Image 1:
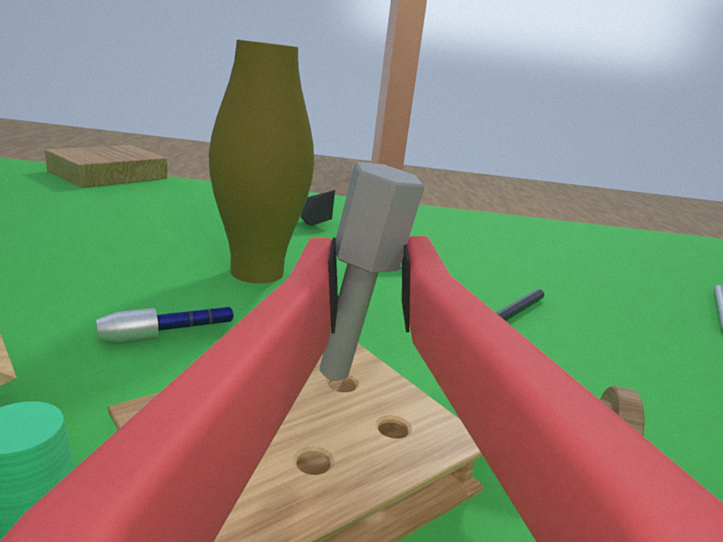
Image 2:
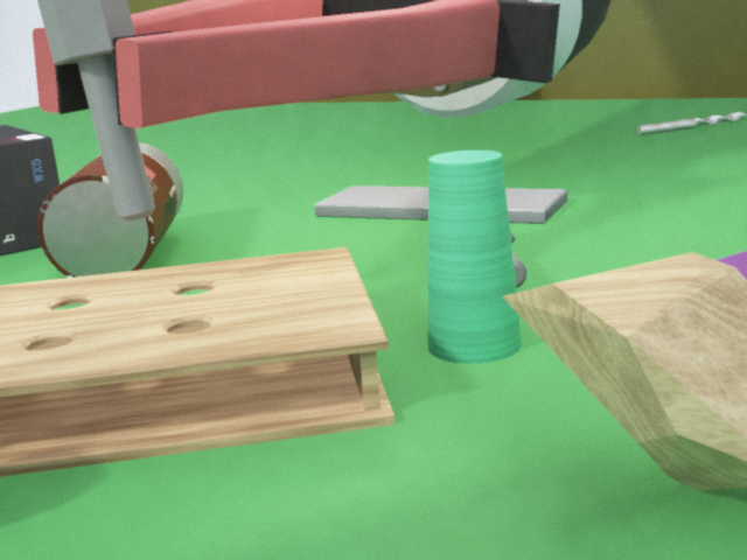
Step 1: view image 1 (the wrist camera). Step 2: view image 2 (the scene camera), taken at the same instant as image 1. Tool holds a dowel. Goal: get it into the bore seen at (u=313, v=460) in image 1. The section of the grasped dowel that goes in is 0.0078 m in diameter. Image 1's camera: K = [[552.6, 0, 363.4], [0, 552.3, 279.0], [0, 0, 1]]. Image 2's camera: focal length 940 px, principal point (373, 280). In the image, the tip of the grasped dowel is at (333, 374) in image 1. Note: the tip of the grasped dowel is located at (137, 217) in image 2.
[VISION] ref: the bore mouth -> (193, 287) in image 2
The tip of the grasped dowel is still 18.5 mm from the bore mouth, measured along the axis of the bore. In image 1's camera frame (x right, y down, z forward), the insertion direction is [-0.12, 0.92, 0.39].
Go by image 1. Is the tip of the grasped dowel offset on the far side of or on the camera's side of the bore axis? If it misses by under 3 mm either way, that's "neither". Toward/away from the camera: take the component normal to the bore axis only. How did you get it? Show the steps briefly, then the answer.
Image 1: leading end at (333, 374), bore at (313, 460)
Image 2: leading end at (137, 217), bore at (193, 287)
Let g be the gap along the axis, d the offset away from image 1's camera, and s the offset to the right in image 1
s ≈ 2.5 mm
In image 1 it looks 21.1 mm out along the axis: 0.75 g + 0.66 d - 0.01 s = 21.1
In image 2 it looks 15.9 mm out along the axis: 0.96 g - 0.21 d + 0.19 s = 15.9
Solving: g = 18.5 mm, d = 11.0 mm
So: far side

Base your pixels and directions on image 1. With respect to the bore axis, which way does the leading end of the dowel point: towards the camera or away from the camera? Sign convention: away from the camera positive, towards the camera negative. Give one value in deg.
0

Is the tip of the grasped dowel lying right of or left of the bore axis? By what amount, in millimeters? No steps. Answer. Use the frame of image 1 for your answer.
right, 2.5 mm

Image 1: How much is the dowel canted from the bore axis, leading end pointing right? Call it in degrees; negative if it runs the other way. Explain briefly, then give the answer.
Leading end at (333, 374)
50 mm back along its center line: (384, 190)
If it were straight, that would be at (354, 184)
The difference has a component of 31.0 px right
At about 4.49 px/mm, that's 31.0 / 4.49 = 6.9 mm
Its top leans asin(6.9 / 50) = 8° that way, so its leading end points left
So: -8

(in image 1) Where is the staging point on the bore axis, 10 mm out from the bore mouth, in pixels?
(317, 427)

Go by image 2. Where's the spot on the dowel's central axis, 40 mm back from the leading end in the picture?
(87, 21)

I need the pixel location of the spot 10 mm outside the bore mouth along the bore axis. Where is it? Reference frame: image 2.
(187, 244)

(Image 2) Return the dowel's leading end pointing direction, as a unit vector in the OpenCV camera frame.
[0.19, 0.96, 0.22]

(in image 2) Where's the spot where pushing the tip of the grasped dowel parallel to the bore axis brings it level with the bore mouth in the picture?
(151, 302)

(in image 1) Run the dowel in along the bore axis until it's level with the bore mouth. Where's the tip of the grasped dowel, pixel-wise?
(326, 433)
